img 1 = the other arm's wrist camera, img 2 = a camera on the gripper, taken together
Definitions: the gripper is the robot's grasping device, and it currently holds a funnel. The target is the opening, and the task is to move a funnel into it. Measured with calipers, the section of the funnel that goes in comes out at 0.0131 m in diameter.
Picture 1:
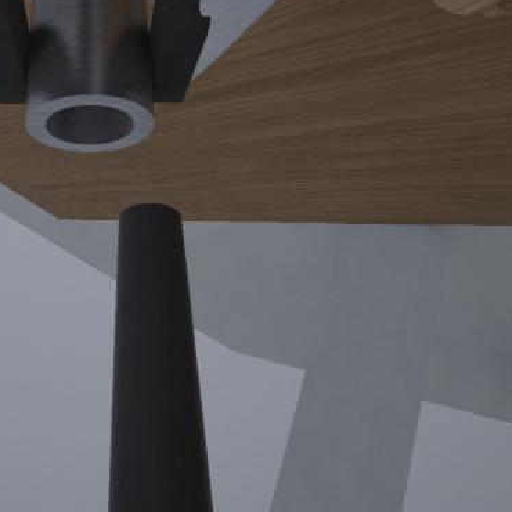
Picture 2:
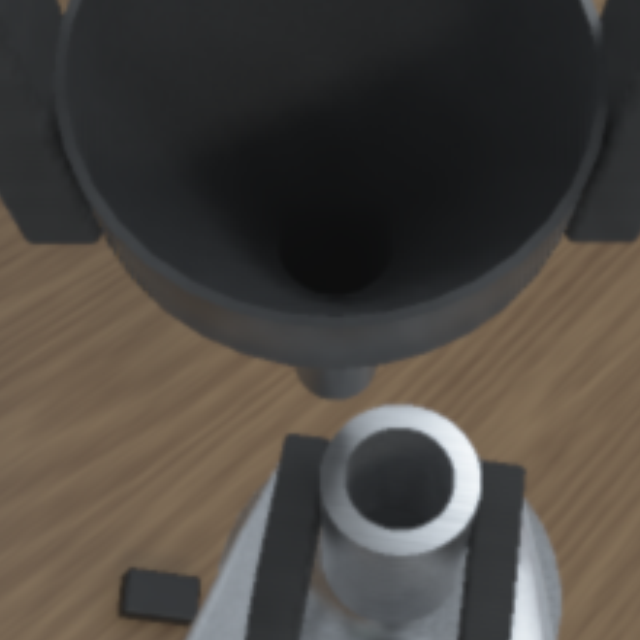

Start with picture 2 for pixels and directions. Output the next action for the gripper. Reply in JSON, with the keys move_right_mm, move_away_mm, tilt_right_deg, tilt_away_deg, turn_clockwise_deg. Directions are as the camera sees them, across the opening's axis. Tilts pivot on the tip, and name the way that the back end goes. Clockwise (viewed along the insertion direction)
{"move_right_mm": 8.9, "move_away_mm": -10.3, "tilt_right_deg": -1, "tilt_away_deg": 11, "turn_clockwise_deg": 0}
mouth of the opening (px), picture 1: (89, 125)
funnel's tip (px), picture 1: (149, 219)
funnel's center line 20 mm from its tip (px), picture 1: (154, 341)
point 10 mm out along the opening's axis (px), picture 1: (90, 183)
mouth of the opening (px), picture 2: (400, 477)
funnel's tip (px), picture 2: (335, 360)
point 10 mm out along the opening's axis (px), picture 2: (403, 446)
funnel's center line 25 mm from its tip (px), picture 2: (335, 294)
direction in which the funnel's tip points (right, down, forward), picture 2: [-0.05, 0.33, 0.94]
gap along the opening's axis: 12.8 mm
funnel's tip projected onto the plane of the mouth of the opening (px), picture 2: (336, 404)
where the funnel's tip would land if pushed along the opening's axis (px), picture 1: (146, 148)

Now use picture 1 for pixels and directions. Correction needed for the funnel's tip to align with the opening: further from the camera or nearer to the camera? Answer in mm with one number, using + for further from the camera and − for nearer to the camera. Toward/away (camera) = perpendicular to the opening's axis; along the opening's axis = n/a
-9.7
